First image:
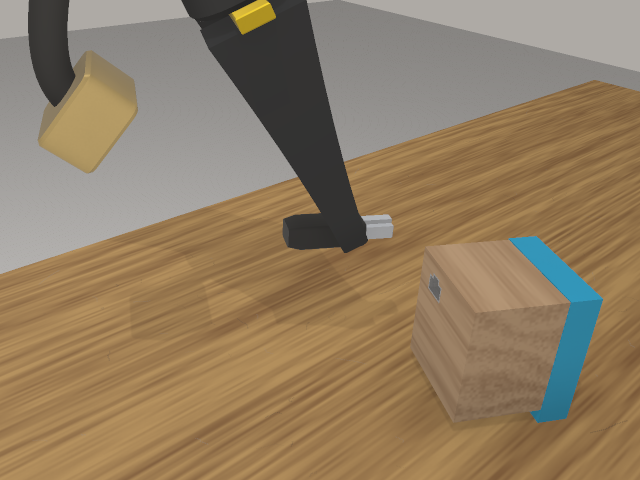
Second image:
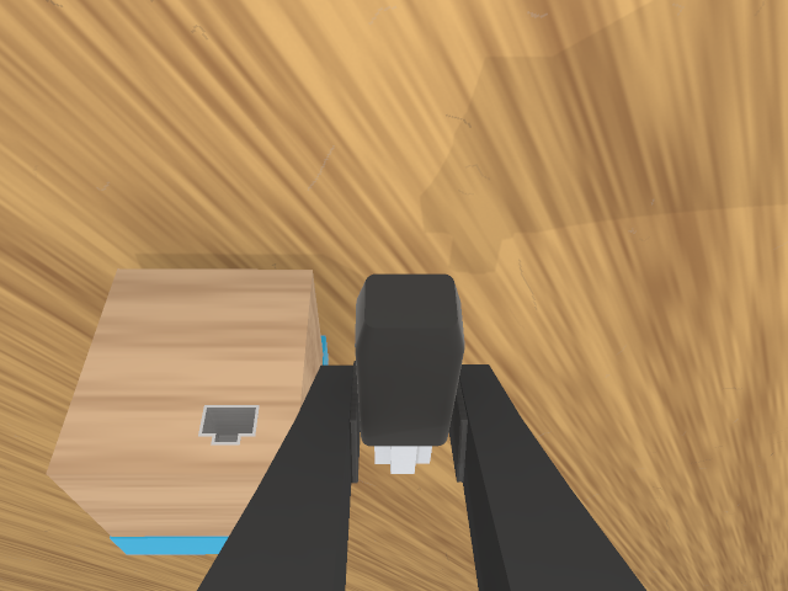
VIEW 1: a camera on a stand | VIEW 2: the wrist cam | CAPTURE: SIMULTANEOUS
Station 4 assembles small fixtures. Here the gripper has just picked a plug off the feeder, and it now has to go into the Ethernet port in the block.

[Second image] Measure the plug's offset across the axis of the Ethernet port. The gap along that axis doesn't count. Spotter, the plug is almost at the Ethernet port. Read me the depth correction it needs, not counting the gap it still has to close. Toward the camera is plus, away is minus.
-21.0 mm
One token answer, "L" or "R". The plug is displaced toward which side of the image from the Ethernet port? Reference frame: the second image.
R
